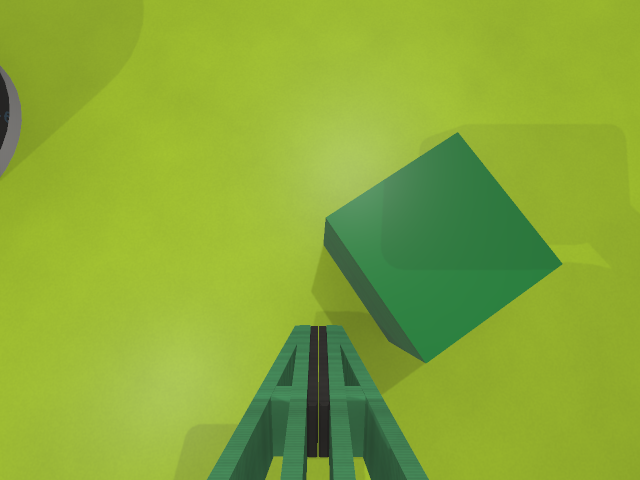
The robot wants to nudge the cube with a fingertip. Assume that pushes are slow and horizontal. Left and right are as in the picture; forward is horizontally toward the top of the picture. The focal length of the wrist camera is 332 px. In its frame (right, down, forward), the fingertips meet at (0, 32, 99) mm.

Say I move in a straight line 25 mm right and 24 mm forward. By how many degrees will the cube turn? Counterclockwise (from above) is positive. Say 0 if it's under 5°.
0
